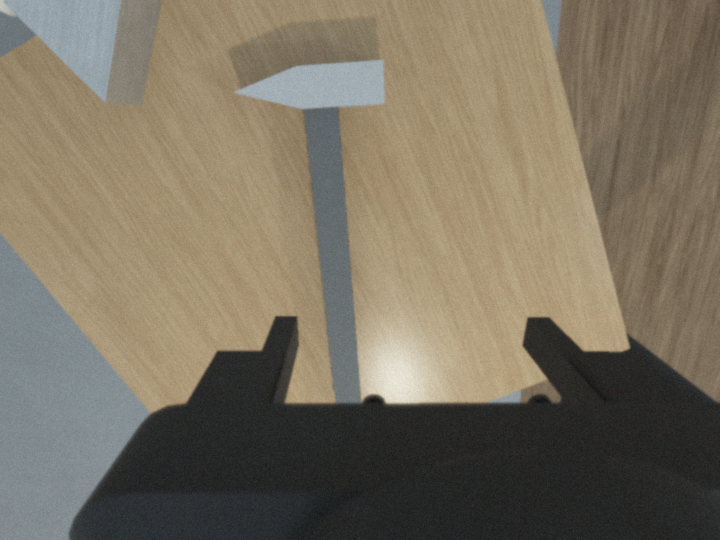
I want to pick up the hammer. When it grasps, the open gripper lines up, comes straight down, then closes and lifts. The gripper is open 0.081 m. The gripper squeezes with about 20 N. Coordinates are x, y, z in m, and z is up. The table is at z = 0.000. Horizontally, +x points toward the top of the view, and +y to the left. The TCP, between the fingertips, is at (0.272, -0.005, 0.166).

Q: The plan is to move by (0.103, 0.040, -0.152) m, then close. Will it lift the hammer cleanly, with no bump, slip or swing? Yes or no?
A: No
